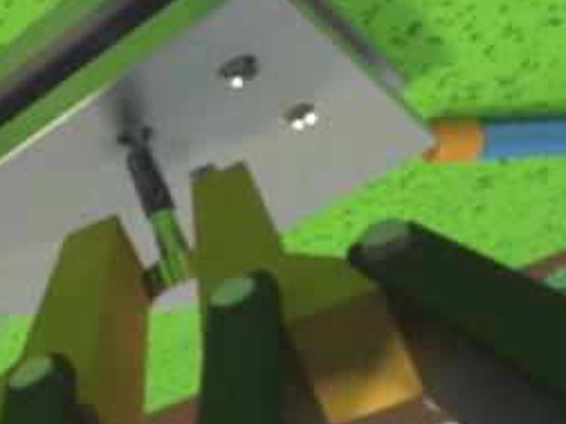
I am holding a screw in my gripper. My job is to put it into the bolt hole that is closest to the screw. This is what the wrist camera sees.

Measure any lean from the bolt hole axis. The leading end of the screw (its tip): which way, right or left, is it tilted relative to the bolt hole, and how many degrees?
Left, 3°
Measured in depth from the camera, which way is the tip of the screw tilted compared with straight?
Toward the camera
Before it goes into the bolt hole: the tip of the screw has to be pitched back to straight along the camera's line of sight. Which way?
Away from the lens
